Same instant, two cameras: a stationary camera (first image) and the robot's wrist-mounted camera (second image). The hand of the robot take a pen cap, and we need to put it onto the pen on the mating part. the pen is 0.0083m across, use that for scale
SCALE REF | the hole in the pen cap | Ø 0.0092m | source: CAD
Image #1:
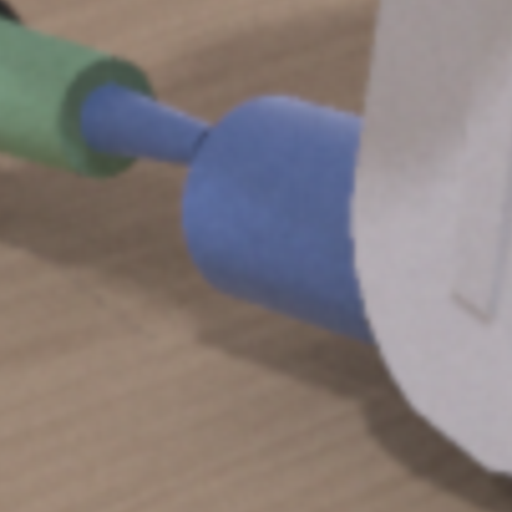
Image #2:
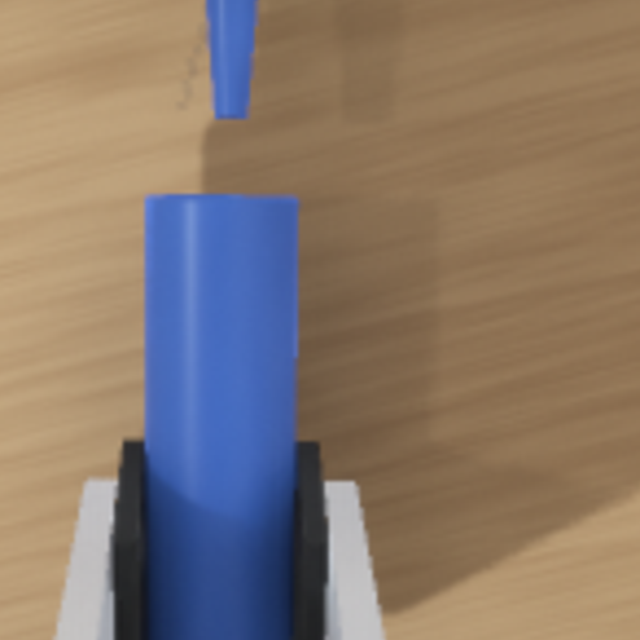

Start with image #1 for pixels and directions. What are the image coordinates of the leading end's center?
(261, 197)

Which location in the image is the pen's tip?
(211, 148)

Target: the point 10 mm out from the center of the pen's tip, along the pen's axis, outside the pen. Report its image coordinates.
(317, 180)

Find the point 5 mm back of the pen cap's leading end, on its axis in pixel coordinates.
(315, 214)

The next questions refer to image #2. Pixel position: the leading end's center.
(221, 195)

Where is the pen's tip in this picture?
(230, 118)

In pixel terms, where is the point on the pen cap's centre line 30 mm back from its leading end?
(220, 581)

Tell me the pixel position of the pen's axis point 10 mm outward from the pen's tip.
(230, 256)

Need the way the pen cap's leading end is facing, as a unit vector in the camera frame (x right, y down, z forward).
[0.00, -0.97, -0.25]

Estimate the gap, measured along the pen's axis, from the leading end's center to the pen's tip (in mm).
6 mm

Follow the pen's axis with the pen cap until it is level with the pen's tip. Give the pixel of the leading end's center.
(221, 119)

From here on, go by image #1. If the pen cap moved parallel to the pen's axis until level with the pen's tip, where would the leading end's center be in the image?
(203, 179)

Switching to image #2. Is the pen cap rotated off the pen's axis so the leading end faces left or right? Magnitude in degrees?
0.0°

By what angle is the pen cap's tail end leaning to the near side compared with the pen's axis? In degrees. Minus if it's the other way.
0.0

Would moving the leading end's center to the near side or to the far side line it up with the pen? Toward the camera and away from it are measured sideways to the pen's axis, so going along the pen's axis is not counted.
Near side

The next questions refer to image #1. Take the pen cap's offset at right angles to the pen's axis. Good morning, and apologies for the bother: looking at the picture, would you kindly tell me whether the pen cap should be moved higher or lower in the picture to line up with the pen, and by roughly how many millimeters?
Higher, by 2 mm
